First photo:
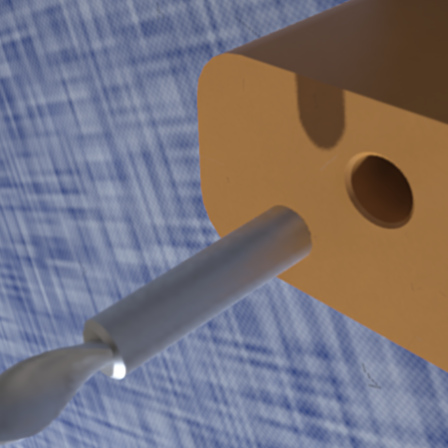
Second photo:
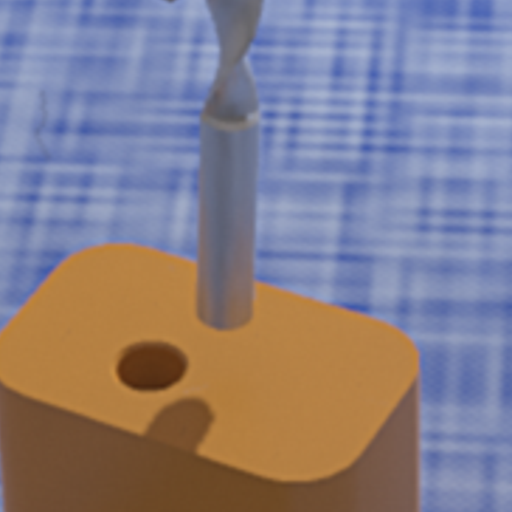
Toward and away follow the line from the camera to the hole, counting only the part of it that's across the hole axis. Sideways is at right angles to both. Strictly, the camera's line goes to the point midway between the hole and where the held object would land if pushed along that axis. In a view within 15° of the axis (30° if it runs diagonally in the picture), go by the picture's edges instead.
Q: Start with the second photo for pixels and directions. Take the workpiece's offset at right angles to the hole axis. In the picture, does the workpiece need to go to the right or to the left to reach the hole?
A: It needs to go to the left.
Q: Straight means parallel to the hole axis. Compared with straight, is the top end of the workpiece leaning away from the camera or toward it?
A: Away
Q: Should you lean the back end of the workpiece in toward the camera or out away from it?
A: toward
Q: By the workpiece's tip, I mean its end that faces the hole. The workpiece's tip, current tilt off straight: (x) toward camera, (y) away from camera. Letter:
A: x
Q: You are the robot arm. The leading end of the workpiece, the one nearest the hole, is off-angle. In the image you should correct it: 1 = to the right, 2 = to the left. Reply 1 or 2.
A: 1
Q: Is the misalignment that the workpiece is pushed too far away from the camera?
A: Yes
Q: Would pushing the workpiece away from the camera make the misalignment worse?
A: Yes
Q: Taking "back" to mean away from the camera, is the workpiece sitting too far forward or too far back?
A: too far back
